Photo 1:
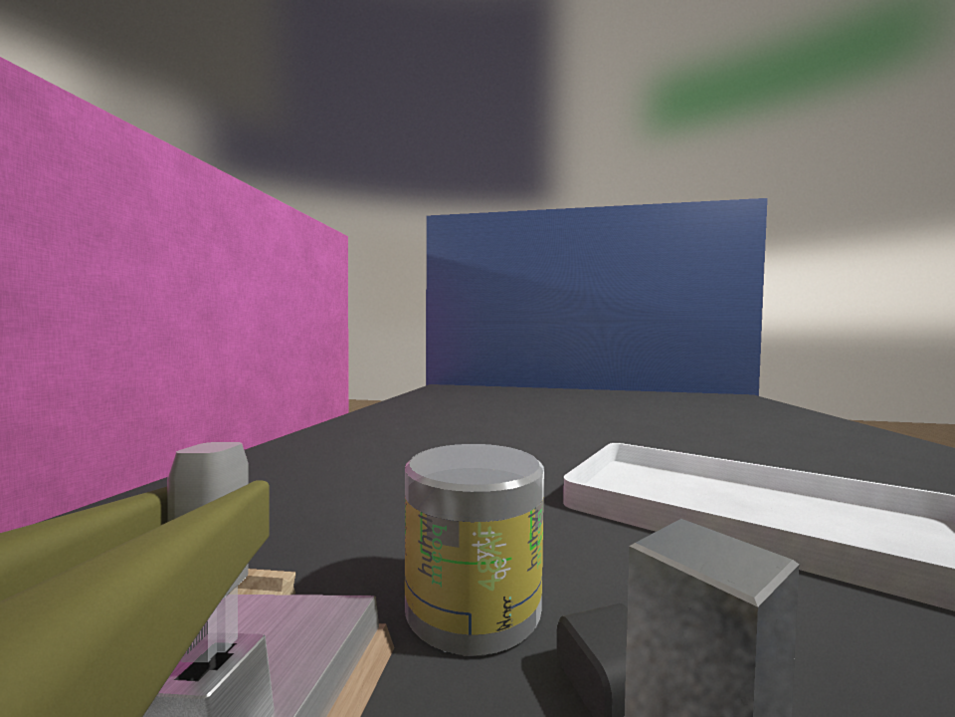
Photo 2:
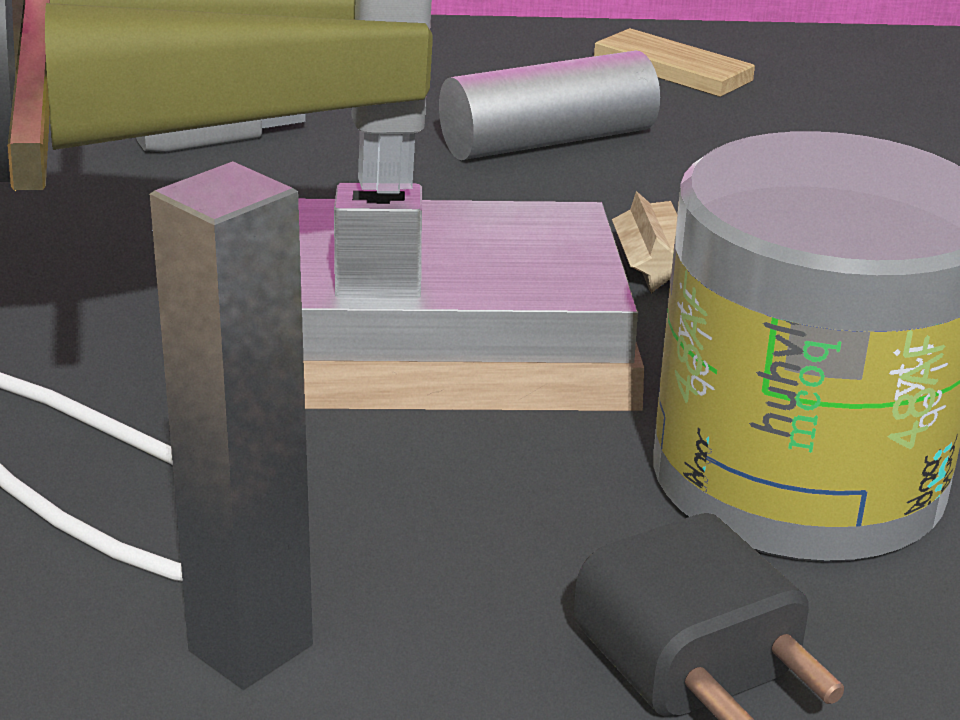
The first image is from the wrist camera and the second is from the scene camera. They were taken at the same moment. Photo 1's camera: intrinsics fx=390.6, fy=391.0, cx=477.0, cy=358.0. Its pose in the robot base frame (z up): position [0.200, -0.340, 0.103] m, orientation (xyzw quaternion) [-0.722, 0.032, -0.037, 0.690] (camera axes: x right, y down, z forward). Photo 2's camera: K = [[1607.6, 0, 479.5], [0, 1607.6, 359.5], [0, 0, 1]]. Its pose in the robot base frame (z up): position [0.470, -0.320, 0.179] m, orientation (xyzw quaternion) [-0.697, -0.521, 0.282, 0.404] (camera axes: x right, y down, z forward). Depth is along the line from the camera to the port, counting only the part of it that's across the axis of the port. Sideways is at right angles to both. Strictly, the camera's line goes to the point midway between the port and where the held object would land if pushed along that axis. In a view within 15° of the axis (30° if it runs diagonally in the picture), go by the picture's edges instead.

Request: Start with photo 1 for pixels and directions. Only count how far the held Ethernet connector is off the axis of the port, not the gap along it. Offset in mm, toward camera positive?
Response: -0.9 mm
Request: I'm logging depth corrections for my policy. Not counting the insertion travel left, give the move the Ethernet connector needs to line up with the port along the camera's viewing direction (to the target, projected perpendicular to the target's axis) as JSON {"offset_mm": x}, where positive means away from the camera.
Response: {"offset_mm": -0.9}
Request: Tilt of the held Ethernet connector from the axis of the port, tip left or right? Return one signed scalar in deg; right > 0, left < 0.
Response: -6
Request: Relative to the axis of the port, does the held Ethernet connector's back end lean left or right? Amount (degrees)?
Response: 6° right
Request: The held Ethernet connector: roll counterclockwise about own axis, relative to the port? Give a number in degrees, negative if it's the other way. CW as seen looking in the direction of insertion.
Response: 10
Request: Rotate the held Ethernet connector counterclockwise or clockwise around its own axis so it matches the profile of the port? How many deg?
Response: 10° clockwise
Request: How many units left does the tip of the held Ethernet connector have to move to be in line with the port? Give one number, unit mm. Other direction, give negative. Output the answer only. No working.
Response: 1.1
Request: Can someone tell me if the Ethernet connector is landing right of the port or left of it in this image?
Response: It's landing right of it.
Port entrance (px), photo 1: (207, 660)
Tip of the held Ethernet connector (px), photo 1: (210, 645)
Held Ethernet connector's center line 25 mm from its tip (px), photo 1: (210, 549)
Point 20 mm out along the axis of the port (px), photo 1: (197, 584)
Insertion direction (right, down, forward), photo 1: [0.10, 0.99, 0.03]
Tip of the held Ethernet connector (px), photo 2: (385, 184)
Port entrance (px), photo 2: (378, 195)
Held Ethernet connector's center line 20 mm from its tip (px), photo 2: (388, 102)
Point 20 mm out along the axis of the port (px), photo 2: (378, 111)
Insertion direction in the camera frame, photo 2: [-0.02, 0.91, 0.41]
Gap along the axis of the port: 2.8 mm
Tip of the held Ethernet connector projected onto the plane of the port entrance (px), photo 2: (385, 195)
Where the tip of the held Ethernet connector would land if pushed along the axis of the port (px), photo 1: (211, 656)
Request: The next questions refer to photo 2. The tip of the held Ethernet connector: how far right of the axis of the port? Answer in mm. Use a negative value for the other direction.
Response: 1.4
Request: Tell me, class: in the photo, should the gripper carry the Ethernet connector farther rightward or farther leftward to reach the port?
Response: It should carry it farther leftward.
